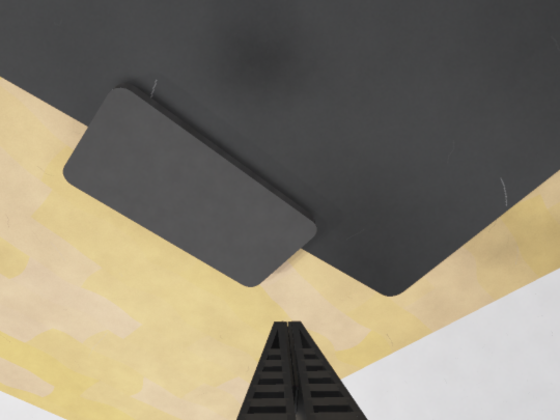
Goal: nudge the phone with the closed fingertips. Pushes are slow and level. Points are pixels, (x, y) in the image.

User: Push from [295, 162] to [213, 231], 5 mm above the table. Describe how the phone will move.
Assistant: It slides, and turns clockwise by about 30° (seen from above).
